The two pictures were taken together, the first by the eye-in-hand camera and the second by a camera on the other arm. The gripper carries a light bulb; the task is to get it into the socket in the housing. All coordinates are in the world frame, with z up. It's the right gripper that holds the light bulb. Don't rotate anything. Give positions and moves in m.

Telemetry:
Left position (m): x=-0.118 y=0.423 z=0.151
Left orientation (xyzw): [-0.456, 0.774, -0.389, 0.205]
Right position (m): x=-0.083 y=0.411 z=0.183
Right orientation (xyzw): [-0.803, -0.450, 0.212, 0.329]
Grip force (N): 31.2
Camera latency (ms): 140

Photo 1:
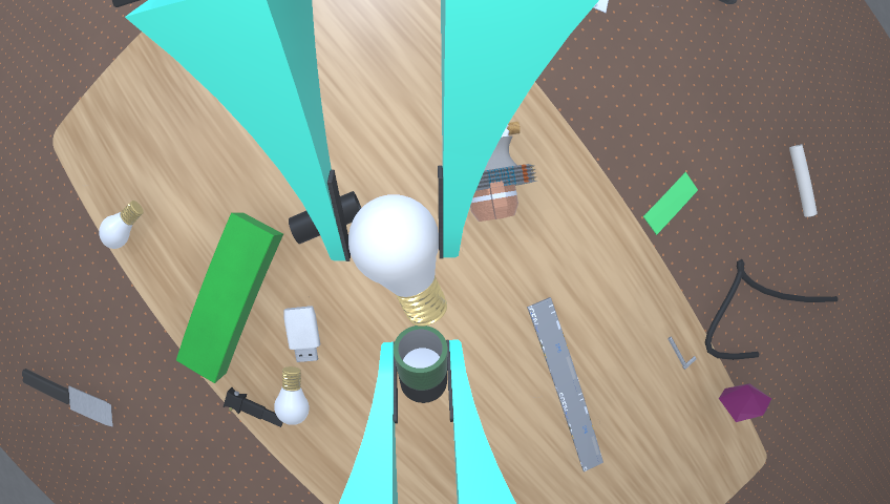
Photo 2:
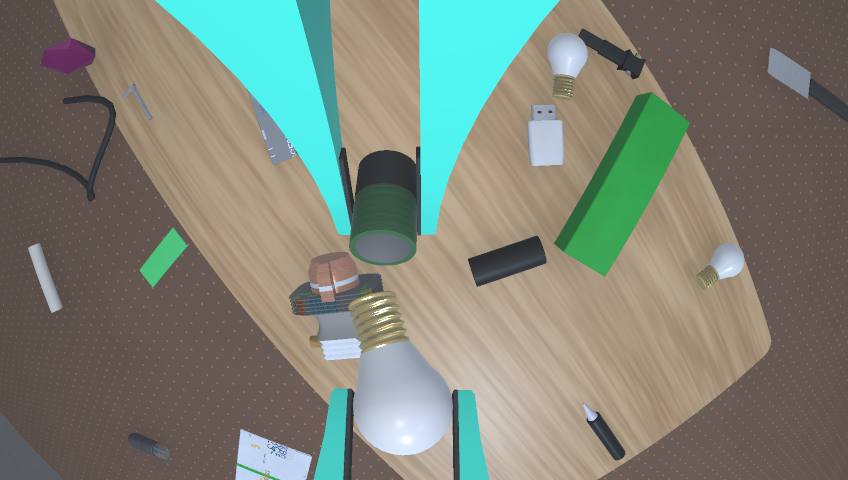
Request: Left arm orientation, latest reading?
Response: [-0.456, 0.774, -0.389, 0.205]

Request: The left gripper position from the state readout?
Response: x=-0.118 y=0.423 z=0.151

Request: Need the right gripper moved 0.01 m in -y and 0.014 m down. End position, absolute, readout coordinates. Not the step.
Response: x=-0.083 y=0.401 z=0.169
